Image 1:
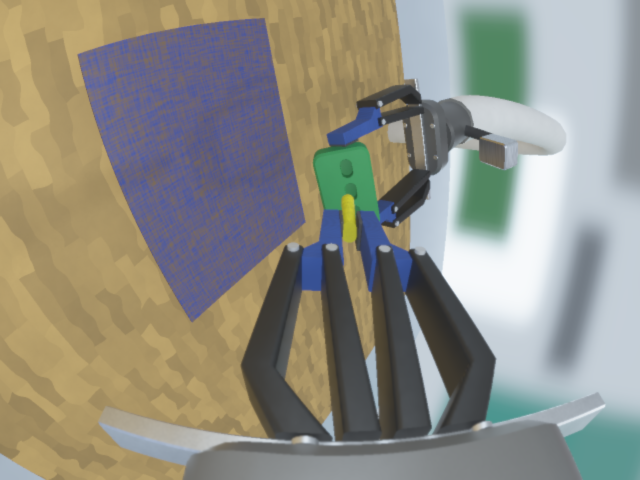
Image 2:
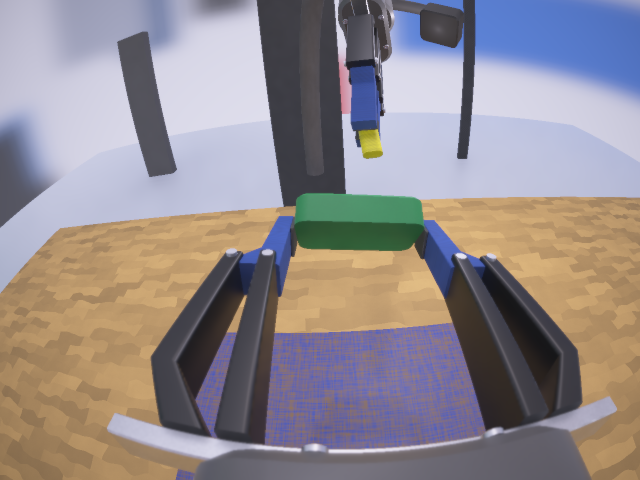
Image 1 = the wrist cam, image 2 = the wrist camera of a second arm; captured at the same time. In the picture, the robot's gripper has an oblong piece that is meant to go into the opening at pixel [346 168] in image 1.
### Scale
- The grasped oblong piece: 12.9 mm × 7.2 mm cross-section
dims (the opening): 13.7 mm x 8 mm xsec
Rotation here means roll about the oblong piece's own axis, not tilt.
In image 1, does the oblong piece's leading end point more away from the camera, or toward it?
away
